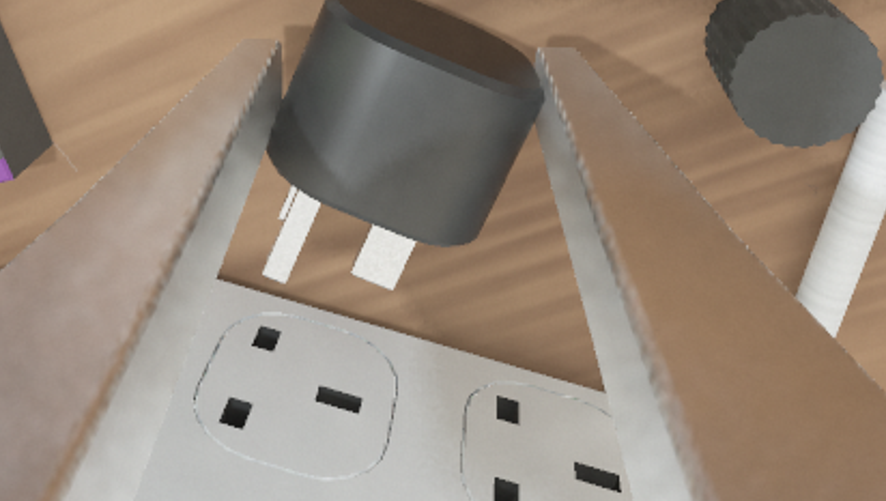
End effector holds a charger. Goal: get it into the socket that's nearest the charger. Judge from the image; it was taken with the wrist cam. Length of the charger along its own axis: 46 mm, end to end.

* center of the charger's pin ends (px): (332, 262)
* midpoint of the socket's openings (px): (300, 388)
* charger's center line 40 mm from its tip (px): (423, 63)
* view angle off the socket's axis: 50°
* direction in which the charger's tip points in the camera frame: [-0.39, 0.89, 0.24]
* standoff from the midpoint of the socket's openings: 28.2 mm
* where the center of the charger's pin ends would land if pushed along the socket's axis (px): (300, 388)
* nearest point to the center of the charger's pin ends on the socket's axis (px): (332, 262)
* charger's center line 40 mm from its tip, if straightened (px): (384, 58)

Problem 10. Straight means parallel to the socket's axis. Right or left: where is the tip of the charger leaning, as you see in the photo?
left

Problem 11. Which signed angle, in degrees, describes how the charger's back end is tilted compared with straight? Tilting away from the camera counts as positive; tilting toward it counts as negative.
+6°

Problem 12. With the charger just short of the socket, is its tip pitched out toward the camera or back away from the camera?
Out toward the camera

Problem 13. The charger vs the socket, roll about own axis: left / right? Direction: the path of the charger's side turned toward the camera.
right

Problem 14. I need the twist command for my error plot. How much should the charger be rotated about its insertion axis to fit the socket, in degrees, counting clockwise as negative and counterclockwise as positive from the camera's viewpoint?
-5°

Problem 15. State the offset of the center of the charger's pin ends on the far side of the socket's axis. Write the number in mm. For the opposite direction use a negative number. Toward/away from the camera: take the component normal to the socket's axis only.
0.0
